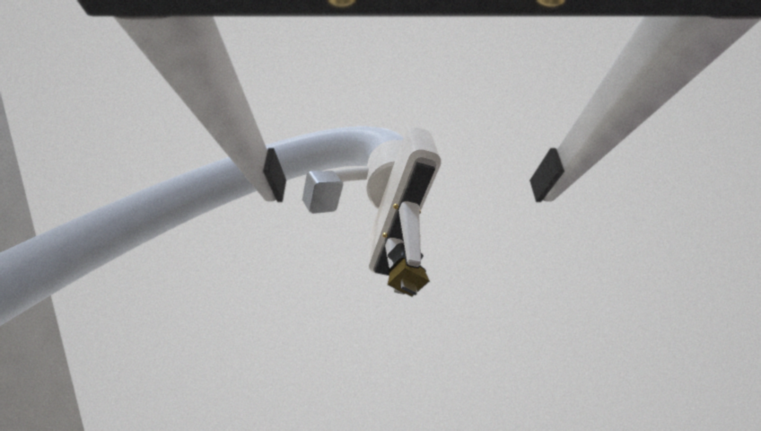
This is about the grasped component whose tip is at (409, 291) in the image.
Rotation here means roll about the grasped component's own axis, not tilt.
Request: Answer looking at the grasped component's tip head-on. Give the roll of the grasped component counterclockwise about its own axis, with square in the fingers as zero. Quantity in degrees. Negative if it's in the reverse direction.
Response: -20
